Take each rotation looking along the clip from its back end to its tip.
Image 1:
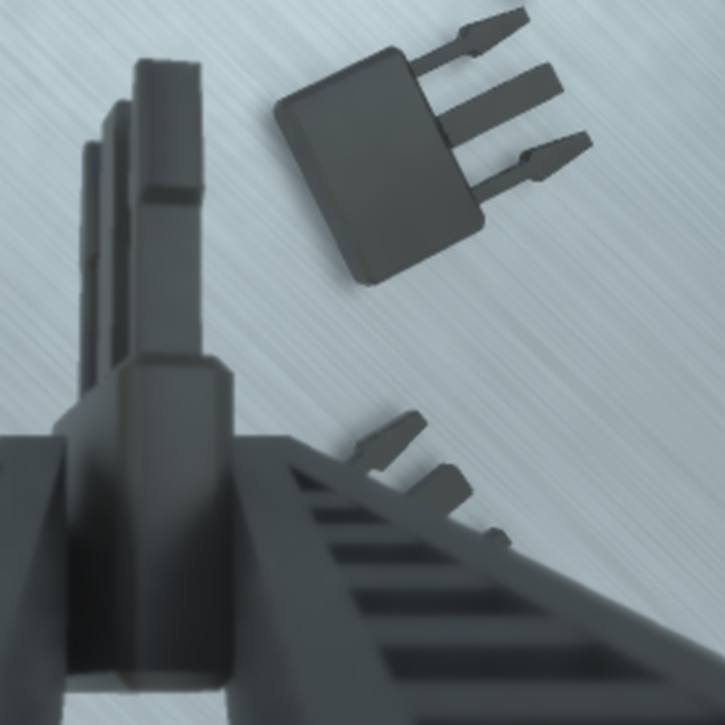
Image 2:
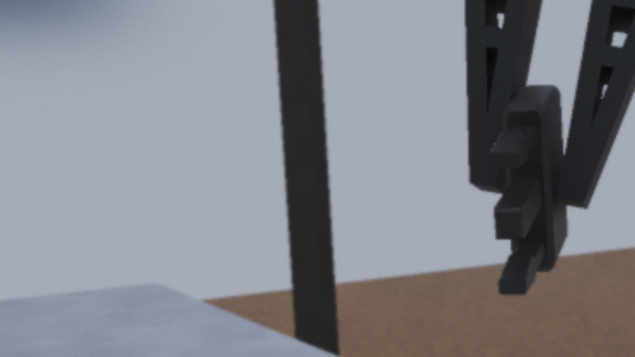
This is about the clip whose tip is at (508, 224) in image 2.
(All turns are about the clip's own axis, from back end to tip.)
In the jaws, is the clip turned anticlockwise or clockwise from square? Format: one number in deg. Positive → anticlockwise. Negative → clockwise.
-12
